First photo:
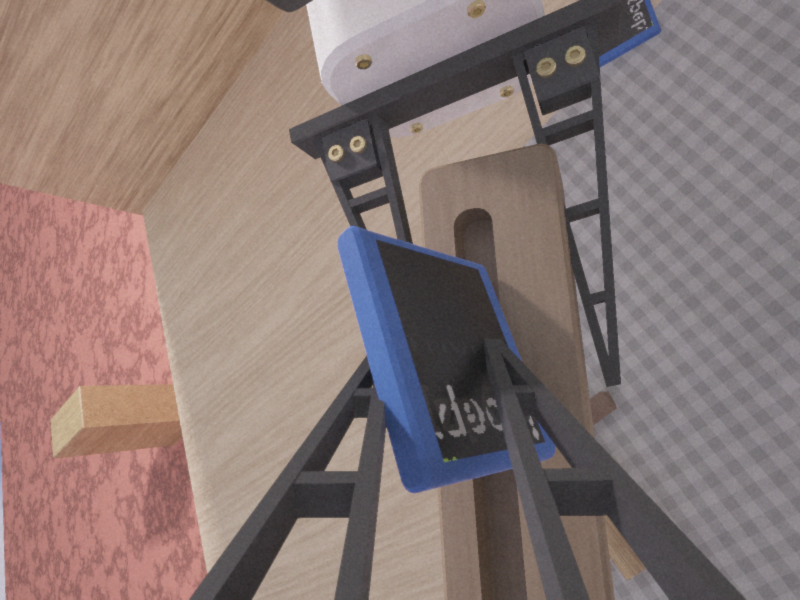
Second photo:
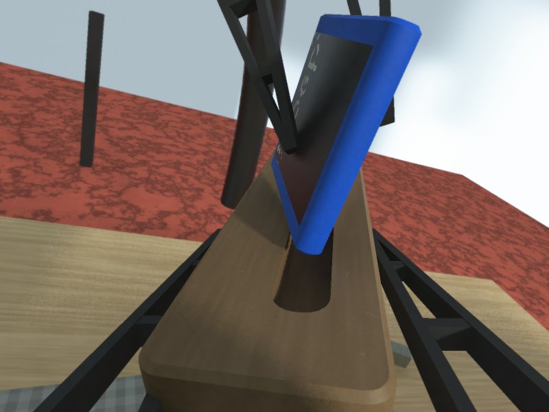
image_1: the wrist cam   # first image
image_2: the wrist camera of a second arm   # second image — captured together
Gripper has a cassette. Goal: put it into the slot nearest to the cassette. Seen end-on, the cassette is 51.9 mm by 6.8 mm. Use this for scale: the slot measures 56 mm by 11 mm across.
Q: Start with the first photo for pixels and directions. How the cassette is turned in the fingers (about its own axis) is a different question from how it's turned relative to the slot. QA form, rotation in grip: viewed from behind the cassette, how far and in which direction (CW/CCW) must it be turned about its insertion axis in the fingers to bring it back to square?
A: 20° CW
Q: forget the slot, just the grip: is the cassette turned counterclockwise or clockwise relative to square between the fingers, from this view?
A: counterclockwise
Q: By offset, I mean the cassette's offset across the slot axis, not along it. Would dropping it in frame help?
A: No
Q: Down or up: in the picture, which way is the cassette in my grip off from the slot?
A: down
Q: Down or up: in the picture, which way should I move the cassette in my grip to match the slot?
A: up
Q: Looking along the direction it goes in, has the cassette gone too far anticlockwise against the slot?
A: Yes
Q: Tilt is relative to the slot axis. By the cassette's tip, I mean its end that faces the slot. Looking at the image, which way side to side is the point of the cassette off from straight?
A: Right
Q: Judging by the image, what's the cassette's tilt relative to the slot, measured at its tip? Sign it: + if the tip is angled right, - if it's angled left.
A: 19°
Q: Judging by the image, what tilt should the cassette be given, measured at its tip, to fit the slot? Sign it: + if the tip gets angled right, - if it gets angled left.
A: -19°
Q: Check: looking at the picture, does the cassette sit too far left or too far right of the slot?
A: Too far right
